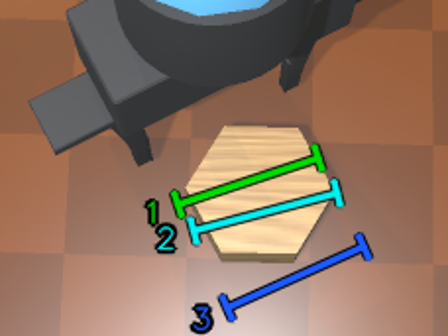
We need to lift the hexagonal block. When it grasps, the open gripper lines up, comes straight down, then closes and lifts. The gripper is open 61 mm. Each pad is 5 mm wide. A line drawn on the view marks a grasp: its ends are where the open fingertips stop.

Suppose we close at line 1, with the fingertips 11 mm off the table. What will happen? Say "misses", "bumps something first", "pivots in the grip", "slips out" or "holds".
holds
